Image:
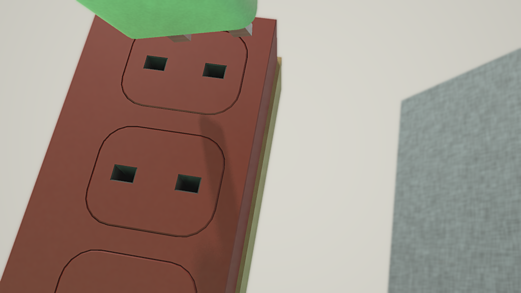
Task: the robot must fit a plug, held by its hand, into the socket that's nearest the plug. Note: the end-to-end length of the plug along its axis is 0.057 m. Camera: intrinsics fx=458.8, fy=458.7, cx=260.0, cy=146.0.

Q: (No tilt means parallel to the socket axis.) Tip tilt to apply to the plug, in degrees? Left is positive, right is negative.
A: +18°
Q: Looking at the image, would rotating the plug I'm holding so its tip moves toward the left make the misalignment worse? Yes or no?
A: No
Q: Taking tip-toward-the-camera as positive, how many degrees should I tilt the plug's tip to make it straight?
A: 5 degrees
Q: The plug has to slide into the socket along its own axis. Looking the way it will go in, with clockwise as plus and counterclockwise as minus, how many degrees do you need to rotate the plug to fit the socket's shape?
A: +5°
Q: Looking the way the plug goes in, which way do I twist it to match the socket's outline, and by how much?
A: Clockwise, 5°
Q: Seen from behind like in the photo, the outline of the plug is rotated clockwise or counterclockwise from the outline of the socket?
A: counterclockwise
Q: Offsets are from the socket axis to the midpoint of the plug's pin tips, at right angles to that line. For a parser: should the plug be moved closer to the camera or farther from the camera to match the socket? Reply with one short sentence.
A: It should be moved closer to the camera.
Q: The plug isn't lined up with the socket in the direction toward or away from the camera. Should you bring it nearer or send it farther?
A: Nearer
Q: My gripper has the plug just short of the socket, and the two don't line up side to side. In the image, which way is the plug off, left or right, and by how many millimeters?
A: Right, 12.6 mm
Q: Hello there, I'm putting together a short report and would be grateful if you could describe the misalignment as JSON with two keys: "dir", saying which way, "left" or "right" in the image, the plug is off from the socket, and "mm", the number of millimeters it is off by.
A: {"dir": "right", "mm": 12.6}
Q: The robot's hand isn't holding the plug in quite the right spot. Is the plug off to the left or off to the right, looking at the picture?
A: It's off to the right.
